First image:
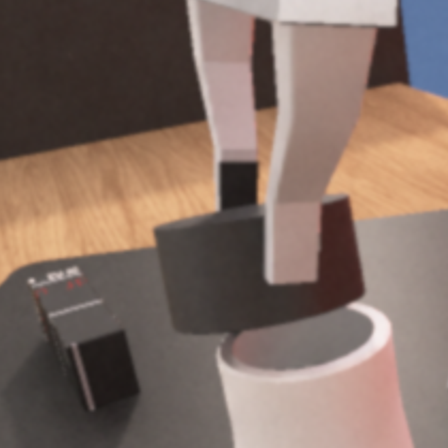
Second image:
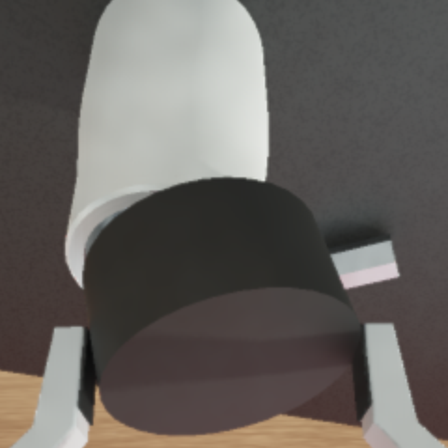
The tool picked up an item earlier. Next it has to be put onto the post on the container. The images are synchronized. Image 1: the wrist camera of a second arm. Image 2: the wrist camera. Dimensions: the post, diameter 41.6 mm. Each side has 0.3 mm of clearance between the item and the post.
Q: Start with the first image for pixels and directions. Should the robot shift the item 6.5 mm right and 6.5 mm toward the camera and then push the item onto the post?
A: Not yet. Swing the item's tail end 13 deg toward the camera, pivoting on its leading end. Then make that move, and guide it straight on.
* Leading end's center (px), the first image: [271, 308]
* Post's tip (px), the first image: [303, 336]
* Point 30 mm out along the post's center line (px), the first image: [282, 217]
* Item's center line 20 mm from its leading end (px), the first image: [255, 227]
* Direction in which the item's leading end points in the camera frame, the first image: [0.16, 0.97, 0.16]
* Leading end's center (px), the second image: [203, 269]
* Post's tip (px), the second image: [167, 265]
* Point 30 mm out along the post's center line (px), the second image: [161, 390]
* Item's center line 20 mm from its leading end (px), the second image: [228, 354]
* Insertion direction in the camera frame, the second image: [-0.02, -0.83, 0.56]
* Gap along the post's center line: 5.8 mm
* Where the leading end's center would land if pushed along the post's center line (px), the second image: [204, 247]
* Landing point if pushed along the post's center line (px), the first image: [275, 330]
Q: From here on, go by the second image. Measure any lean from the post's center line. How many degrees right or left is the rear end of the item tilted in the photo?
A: 13° right.
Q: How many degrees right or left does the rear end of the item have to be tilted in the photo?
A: 13° left.
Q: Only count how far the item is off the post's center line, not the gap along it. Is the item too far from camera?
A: No
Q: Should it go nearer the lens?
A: No
